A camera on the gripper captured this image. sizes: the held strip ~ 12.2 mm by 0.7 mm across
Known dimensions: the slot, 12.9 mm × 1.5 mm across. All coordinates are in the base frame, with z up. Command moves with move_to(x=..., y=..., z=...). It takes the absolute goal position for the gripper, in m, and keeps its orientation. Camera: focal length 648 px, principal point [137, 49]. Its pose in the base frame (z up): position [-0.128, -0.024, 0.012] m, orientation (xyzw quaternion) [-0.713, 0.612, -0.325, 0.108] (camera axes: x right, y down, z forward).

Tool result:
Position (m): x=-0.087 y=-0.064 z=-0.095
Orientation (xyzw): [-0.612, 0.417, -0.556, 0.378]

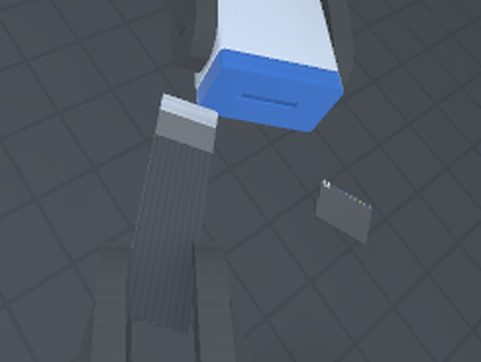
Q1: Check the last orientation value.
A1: [-0.612, 0.417, -0.556, 0.378]
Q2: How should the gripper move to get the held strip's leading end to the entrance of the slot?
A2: move_to(x=-0.085, y=-0.080, z=-0.091)
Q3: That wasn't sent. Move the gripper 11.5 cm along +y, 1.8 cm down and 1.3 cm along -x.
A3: move_to(x=-0.100, y=0.051, z=-0.113)
